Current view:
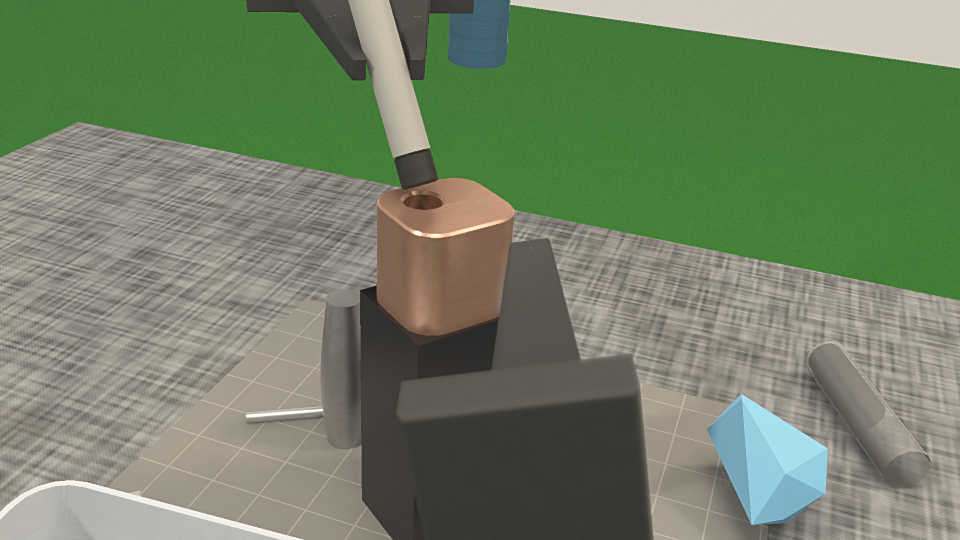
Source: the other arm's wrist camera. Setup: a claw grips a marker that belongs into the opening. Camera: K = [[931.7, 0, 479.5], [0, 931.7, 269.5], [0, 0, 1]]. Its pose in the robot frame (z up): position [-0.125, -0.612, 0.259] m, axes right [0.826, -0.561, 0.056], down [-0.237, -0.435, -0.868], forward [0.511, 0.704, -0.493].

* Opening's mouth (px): [423, 200]
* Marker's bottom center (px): [420, 185]
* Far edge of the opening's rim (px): [423, 191]
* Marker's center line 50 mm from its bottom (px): [383, 52]
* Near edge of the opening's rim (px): [423, 208]
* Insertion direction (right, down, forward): [-0.06, 0.87, 0.49]
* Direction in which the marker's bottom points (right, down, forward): [0.27, 0.96, 0.09]
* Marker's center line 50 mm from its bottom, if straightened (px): [424, 52]
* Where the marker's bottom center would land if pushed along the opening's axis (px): [420, 199]

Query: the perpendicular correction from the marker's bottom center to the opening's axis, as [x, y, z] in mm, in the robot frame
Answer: [0.9, -0.5, 0.0]

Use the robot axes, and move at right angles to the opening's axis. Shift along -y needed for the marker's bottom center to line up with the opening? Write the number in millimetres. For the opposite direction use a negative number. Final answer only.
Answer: 0.5

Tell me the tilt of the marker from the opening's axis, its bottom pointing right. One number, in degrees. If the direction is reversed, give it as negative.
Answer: 17

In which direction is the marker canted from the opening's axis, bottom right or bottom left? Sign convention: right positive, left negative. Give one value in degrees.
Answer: 17

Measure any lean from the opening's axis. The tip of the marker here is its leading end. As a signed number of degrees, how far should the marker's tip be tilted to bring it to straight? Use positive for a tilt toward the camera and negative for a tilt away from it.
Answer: -25°

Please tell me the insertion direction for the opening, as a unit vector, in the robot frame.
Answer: [0.00, 0.00, -1.00]
